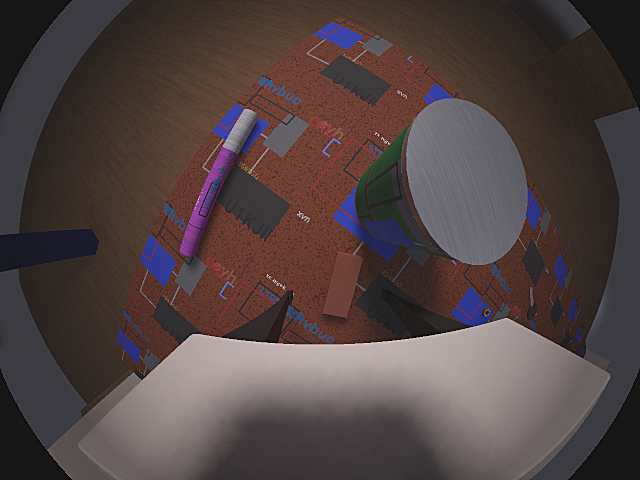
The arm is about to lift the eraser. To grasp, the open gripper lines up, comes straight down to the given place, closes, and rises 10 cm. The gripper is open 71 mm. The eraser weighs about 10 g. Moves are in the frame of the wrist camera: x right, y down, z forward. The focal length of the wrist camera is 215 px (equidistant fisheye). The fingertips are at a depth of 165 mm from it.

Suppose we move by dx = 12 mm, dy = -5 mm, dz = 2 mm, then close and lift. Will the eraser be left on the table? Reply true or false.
true

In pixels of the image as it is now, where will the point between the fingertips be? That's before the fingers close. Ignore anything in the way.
(352, 287)

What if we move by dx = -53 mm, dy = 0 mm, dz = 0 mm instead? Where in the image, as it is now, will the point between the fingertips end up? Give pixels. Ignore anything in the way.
(271, 293)

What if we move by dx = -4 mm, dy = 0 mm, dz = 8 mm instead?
(332, 292)

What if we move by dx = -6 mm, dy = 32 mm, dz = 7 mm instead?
(330, 327)

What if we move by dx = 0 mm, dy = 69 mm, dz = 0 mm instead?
(336, 367)

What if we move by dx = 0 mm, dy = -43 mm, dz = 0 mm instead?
(338, 240)
